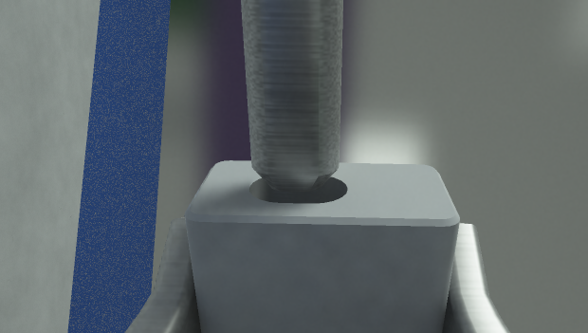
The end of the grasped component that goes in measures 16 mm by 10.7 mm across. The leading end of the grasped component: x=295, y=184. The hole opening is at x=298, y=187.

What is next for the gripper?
It's lined up and straight, so guide it straight in.
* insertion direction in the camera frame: [-0.02, 0.88, 0.48]
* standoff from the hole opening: 1 mm
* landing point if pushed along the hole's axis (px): x=296, y=189
